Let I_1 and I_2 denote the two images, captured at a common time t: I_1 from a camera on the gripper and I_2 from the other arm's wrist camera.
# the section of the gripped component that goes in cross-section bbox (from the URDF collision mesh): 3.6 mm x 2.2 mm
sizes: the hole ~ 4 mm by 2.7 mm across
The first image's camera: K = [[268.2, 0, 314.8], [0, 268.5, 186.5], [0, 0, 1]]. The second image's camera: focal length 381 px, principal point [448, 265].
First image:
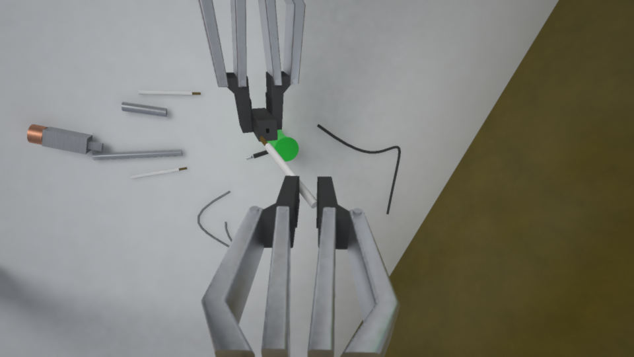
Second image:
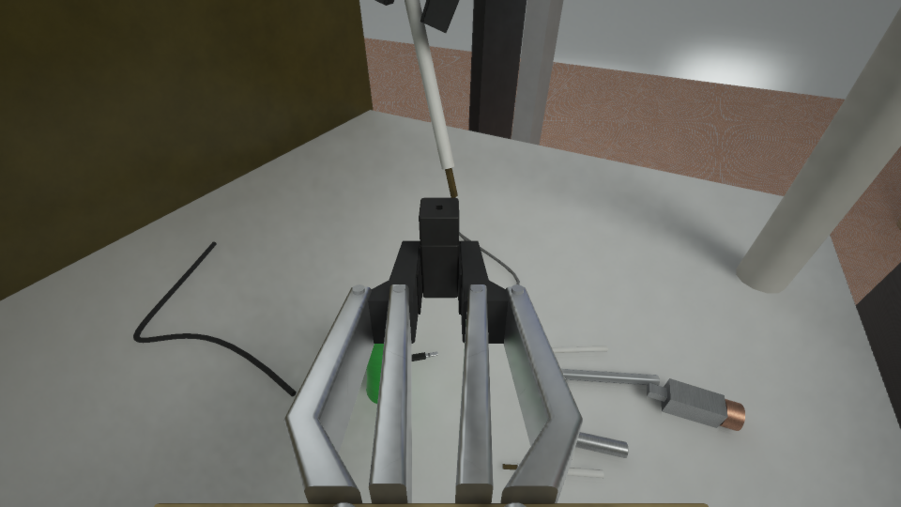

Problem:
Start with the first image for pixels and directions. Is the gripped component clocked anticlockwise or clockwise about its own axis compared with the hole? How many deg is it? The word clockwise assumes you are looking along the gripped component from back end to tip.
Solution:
Hard to tell from this view: somewhere between 51.0 deg clockwise and 5.0 deg anticlockwise. I'd look again from closer, or from another side.
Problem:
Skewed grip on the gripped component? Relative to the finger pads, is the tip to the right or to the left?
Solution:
Left
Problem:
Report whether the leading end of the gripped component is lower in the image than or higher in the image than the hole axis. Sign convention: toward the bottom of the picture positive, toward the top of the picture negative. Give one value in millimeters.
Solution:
+5
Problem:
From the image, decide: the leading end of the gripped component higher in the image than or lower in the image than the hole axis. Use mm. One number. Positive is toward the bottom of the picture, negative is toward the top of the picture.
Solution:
+5
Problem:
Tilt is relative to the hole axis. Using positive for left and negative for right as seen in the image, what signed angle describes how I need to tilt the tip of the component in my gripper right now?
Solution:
-12.2°
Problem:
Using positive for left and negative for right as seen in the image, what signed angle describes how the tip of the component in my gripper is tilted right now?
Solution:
12.2°
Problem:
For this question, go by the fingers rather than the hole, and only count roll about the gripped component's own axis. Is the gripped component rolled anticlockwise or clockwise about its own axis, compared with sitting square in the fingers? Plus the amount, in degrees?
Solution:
Hard to tell from this view: somewhere between 40.0 deg clockwise and 16.0 deg anticlockwise. I'd look again from closer, or from another side.
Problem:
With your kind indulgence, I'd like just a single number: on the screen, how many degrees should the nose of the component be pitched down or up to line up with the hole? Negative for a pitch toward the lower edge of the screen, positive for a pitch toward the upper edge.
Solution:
-15.7°
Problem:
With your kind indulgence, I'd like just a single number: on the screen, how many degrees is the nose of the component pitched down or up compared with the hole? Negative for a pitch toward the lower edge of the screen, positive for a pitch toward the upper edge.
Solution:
+15.7°
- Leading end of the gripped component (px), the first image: [261, 138]
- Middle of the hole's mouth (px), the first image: [267, 130]
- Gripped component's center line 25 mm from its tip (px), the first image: [274, 155]
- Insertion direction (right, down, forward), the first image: [-0.36, -0.46, 0.81]
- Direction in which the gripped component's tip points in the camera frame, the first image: [-0.54, -0.63, 0.56]
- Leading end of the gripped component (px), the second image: [454, 196]
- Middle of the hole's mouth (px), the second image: [439, 207]
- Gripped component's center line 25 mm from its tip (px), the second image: [441, 136]
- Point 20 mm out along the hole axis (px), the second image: [438, 161]
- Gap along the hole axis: 2 mm
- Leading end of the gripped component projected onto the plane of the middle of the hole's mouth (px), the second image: [454, 201]
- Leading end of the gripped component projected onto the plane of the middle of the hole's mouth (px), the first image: [260, 137]
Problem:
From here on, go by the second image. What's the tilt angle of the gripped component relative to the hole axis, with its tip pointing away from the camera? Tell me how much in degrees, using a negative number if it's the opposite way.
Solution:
-15.8
